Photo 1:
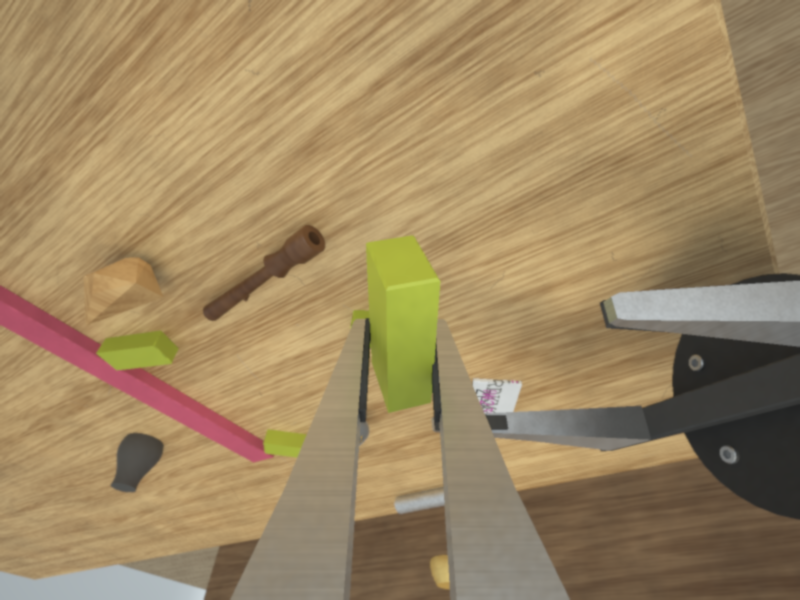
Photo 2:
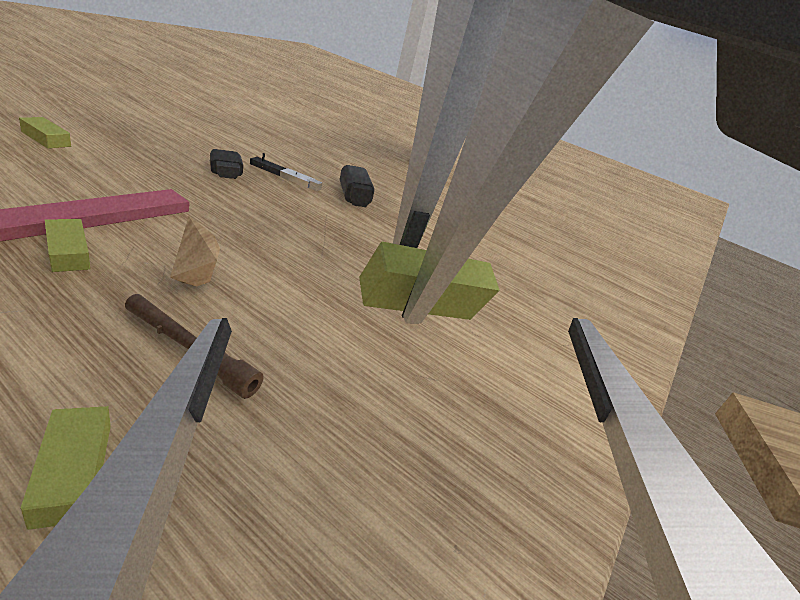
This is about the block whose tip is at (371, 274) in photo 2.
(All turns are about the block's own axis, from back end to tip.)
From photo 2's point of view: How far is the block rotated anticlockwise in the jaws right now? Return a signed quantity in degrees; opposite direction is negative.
-16.4
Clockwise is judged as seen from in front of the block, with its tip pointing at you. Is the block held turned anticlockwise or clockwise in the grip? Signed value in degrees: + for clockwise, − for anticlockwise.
16.4
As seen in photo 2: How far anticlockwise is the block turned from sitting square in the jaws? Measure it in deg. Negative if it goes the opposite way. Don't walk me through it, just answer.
-16.4
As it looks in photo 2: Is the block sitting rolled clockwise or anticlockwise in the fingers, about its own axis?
Clockwise
